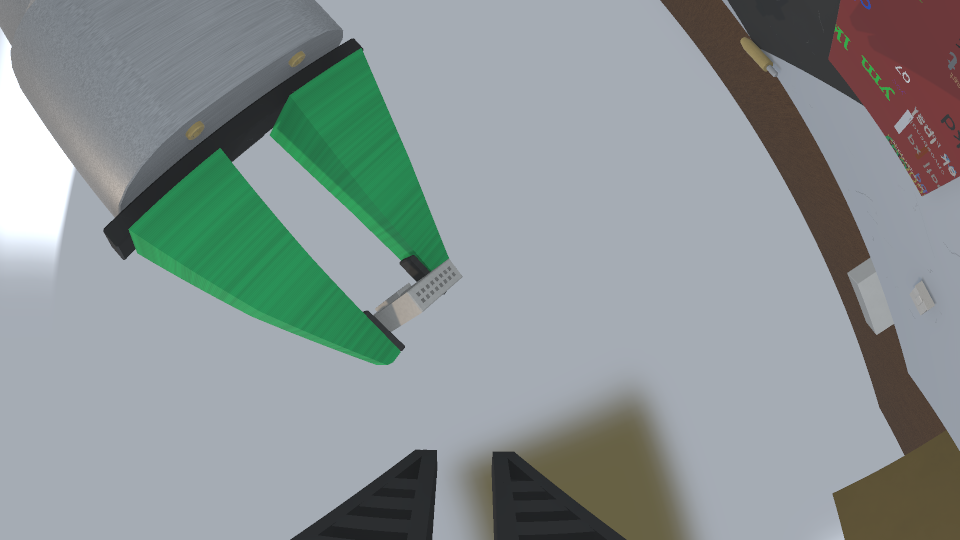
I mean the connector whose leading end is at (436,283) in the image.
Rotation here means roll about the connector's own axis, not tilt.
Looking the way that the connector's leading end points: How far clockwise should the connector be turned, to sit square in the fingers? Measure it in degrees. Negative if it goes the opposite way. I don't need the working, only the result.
11.9
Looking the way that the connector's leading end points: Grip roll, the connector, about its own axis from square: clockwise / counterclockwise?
counterclockwise
